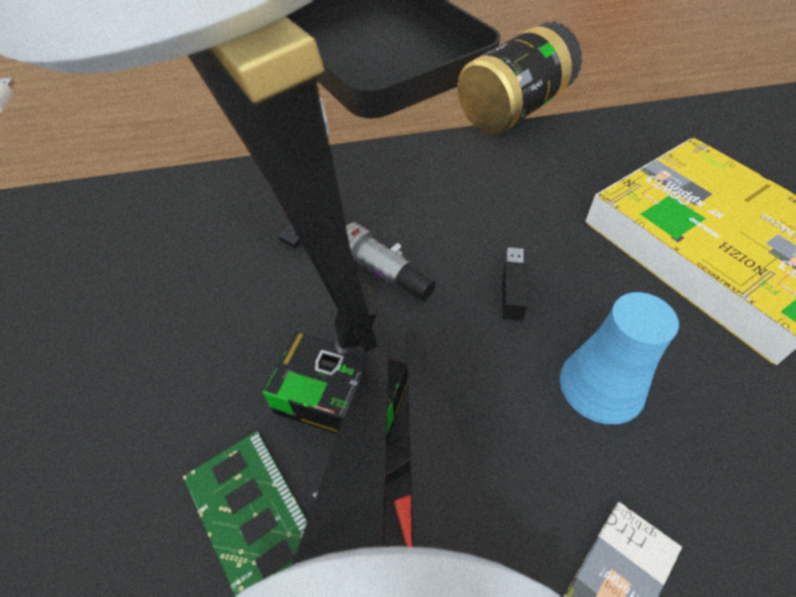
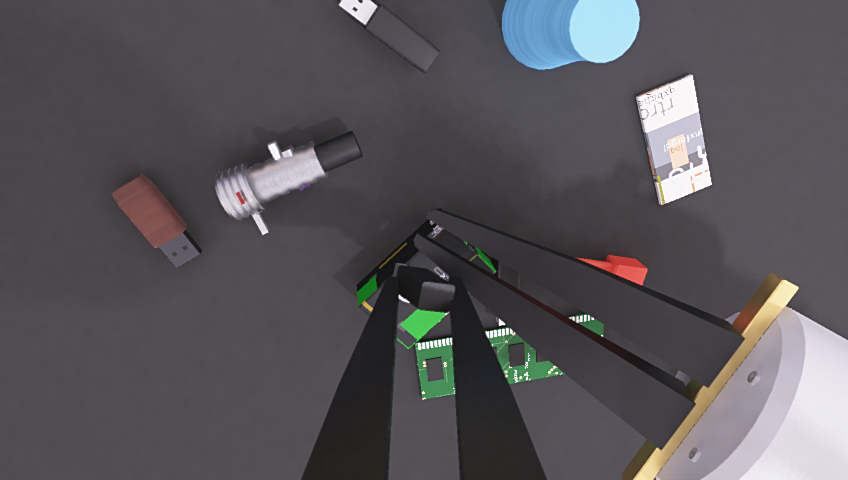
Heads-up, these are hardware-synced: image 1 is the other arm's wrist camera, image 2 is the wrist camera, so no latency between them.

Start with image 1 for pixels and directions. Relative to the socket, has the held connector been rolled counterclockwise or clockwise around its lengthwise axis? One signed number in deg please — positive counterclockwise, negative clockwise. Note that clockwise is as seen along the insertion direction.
+33
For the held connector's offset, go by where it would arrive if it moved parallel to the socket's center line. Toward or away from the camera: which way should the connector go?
Toward the camera
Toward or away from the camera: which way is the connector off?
Away from the camera
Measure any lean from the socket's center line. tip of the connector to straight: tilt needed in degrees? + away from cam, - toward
-10°
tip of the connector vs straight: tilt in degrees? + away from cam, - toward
+10°
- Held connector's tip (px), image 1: (344, 345)
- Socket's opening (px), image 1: (328, 362)
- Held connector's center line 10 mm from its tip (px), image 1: (348, 335)
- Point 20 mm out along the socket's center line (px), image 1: (321, 337)
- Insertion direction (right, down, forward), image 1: [0.03, 0.60, 0.80]
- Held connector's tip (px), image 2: (401, 273)
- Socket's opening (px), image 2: (409, 290)
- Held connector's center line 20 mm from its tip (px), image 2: (417, 284)
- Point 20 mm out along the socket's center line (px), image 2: (415, 313)
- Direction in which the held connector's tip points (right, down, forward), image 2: [-0.35, -0.16, 0.92]
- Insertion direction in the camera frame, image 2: [-0.14, -0.37, 0.92]
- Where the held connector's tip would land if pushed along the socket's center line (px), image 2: (401, 271)
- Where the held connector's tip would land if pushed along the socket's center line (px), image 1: (344, 347)
